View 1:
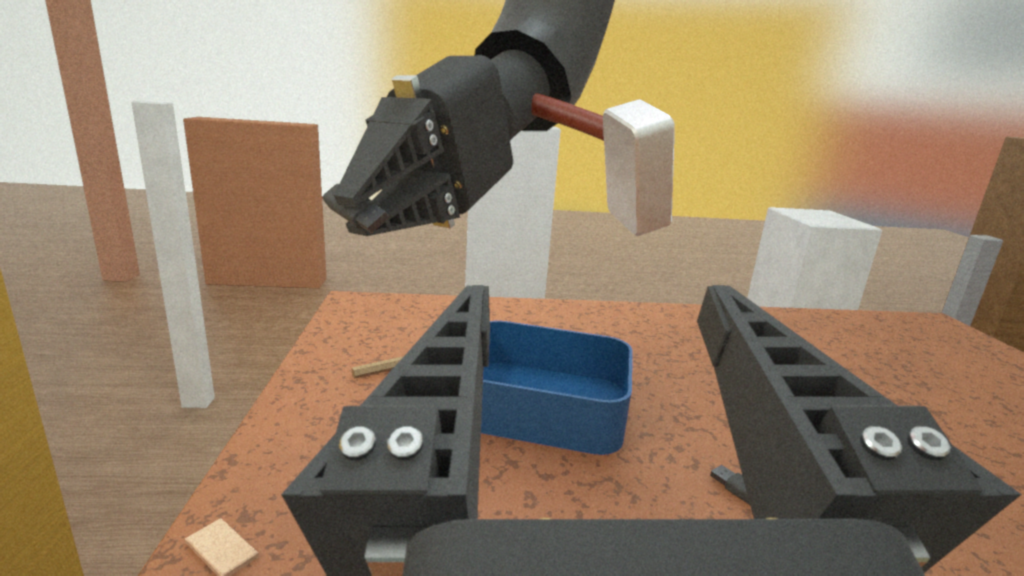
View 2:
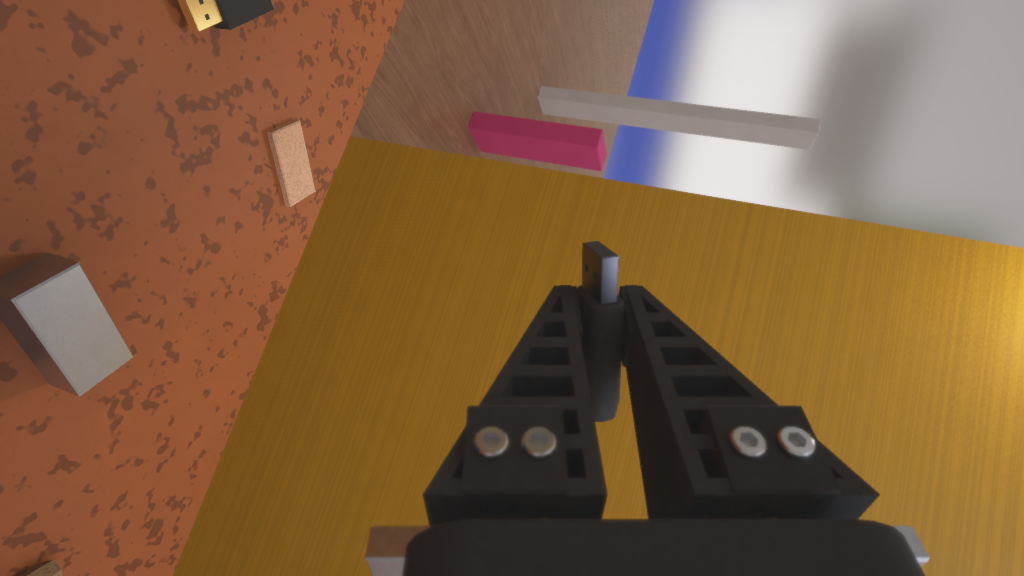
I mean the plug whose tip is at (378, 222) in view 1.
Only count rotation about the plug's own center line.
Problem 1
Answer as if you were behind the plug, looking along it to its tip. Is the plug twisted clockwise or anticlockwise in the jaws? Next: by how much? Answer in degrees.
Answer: clockwise, 15 degrees
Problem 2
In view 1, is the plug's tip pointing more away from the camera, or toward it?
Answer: toward
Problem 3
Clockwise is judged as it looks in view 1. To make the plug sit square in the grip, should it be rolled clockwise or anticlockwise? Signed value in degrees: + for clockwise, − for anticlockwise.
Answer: 15
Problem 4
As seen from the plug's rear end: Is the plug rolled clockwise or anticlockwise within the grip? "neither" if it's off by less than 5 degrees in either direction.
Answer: clockwise
